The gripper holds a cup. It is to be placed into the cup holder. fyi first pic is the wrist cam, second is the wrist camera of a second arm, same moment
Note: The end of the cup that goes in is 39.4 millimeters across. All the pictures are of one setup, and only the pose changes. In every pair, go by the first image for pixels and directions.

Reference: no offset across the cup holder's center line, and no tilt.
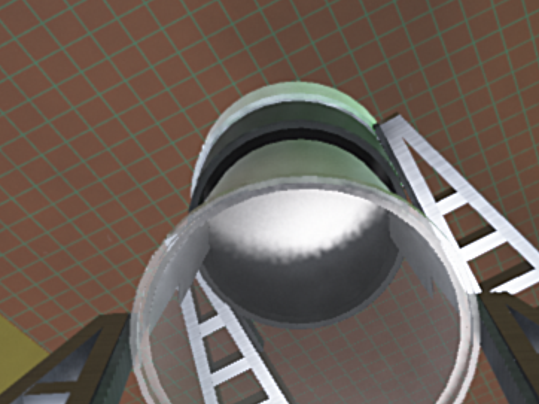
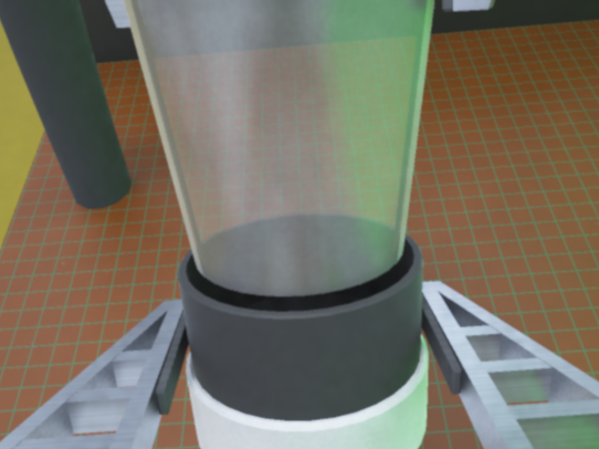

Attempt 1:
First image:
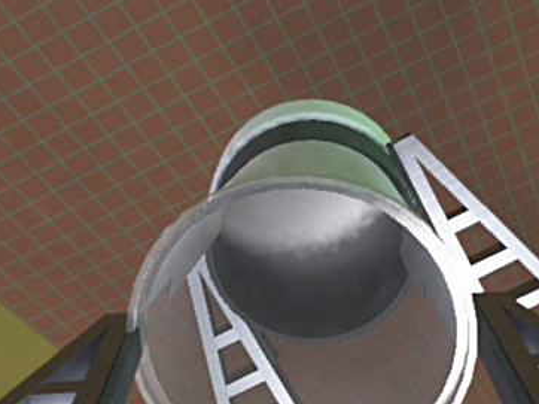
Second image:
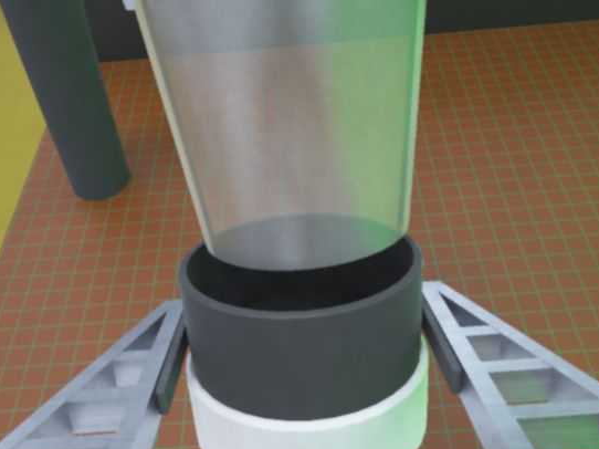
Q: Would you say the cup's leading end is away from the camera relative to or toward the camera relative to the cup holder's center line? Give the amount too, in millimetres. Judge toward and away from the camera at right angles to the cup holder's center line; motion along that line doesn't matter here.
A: 4.6 mm toward

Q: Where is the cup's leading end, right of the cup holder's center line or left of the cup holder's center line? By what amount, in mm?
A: 0.3 mm left

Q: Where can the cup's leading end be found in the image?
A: (311,233)

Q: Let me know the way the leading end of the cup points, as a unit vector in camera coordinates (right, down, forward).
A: [0.04, -0.34, 0.94]

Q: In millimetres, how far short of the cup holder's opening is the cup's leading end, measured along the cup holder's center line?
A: 3.9 mm

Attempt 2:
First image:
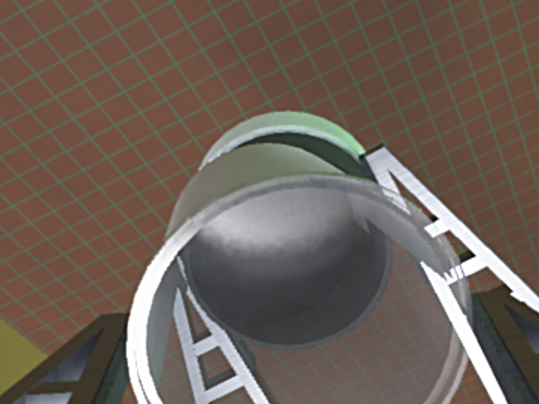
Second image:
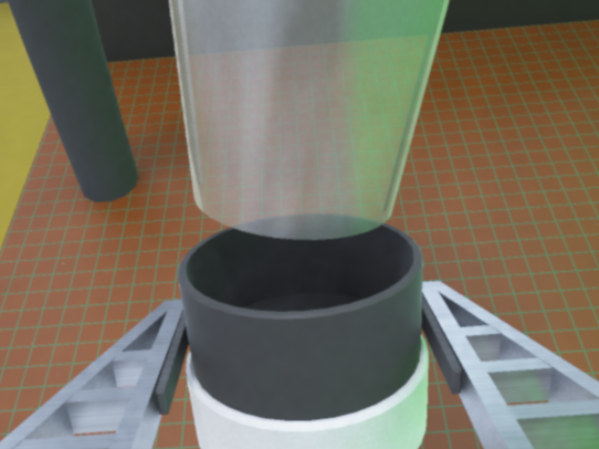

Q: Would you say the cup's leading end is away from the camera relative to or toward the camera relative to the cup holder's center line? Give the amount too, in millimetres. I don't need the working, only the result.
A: 7.9 mm toward

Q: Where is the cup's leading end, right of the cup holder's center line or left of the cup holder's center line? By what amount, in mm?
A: 4.8 mm left

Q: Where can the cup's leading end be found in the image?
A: (265,236)

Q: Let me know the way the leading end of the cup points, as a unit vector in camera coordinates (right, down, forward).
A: [-0.16, -0.33, 0.93]

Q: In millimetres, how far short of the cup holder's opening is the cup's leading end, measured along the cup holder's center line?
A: 8.6 mm

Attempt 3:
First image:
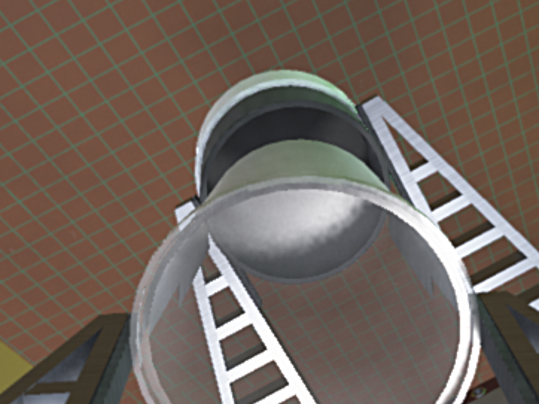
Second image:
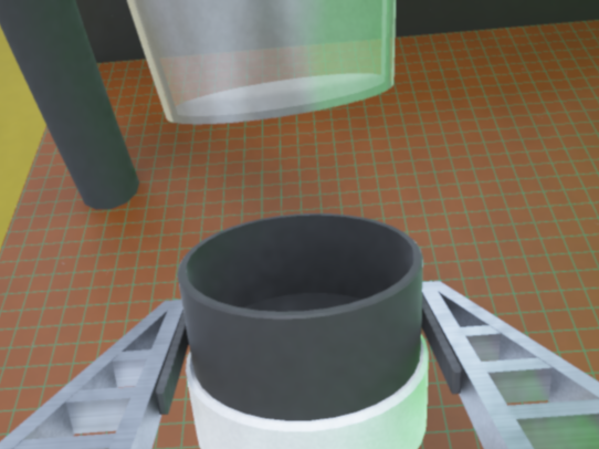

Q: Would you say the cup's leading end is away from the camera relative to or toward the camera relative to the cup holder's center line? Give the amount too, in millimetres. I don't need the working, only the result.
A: 1.5 mm toward

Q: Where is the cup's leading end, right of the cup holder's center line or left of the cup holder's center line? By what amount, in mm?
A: 1.9 mm left

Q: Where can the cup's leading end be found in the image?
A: (299,232)

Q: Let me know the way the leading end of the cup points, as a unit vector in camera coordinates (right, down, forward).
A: [-0.02, -0.35, 0.94]

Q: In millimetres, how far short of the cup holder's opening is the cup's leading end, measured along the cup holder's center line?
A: 29.3 mm

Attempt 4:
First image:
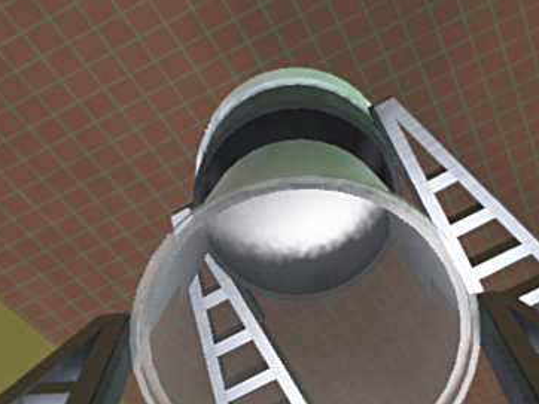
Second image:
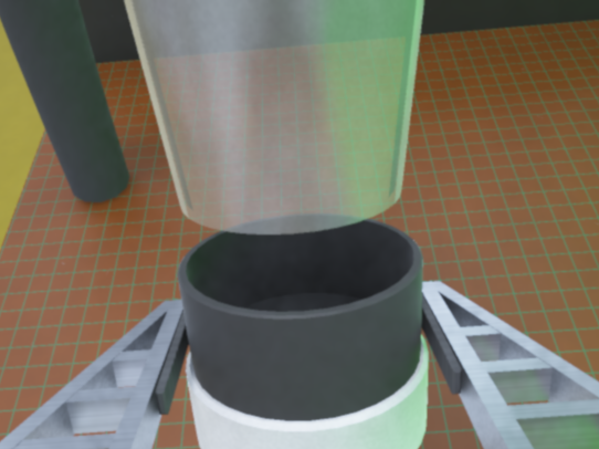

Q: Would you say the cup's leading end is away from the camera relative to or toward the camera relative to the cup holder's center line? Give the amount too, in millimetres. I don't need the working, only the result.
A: 1.7 mm away

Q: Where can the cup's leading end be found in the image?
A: (299,232)

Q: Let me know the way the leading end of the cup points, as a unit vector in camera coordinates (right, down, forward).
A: [-0.02, -0.35, 0.94]

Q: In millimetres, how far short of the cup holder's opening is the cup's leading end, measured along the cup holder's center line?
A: 13.2 mm
